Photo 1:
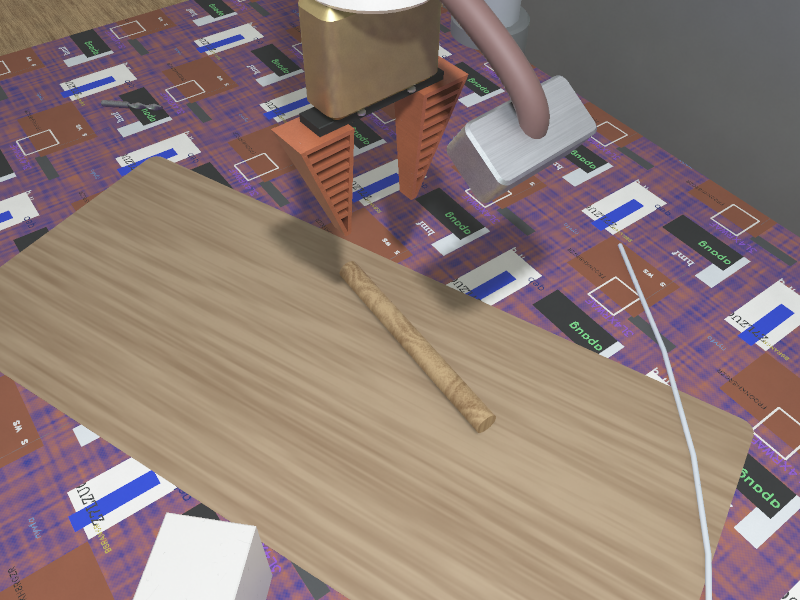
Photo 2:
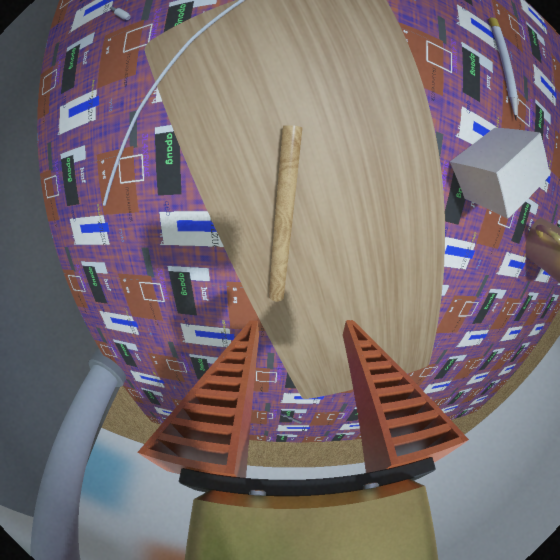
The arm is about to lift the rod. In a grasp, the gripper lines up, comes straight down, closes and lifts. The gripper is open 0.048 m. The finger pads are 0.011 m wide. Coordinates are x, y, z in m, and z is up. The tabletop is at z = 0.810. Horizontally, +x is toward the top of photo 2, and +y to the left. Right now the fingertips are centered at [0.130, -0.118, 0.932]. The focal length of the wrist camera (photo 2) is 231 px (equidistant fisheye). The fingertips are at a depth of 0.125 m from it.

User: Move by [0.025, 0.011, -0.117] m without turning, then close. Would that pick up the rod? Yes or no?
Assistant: Yes
